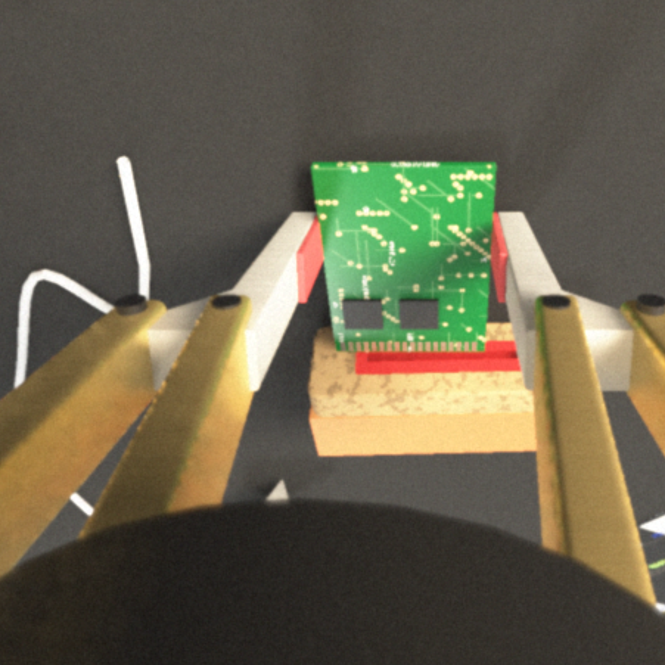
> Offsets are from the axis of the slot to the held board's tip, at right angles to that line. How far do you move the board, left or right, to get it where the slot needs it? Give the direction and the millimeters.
8.4 mm right
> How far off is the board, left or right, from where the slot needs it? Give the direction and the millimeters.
8.4 mm left
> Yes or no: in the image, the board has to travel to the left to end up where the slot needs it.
No
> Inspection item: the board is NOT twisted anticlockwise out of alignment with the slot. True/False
True
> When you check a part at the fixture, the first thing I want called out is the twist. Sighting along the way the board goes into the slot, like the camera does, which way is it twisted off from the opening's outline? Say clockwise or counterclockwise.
clockwise
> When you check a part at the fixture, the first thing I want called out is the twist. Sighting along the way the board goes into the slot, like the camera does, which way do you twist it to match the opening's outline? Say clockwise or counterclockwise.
counterclockwise
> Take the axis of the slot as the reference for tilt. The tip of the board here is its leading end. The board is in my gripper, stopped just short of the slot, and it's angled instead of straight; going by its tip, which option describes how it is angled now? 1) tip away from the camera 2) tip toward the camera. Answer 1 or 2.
2
